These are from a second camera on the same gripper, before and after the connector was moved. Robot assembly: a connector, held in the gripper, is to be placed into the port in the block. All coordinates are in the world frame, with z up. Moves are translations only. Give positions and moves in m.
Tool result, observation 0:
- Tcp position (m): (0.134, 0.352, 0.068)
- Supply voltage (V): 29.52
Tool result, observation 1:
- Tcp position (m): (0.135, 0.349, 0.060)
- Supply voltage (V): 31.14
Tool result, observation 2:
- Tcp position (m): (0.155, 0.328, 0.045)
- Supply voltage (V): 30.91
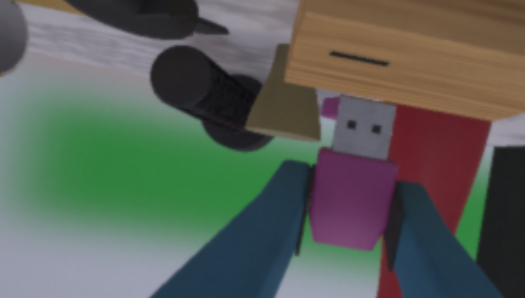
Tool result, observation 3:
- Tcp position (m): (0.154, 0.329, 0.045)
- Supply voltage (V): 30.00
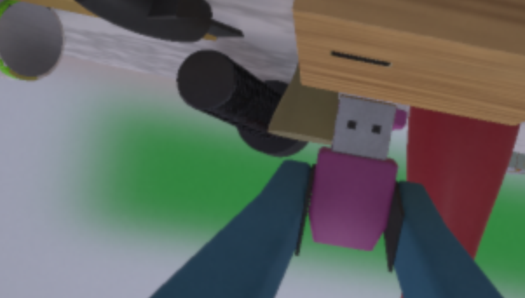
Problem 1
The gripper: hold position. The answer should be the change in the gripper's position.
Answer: (0.000, 0.000, 0.000)

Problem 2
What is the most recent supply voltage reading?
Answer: 30.00 V
